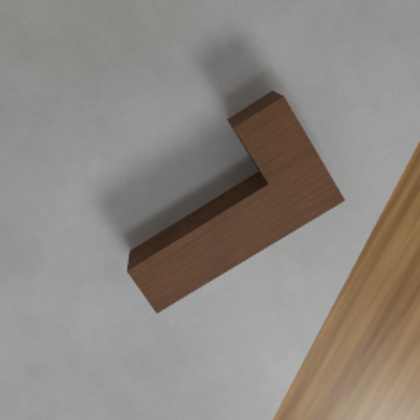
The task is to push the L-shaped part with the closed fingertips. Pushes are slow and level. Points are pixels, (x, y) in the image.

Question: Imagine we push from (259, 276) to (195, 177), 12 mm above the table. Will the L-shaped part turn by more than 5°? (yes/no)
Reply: yes
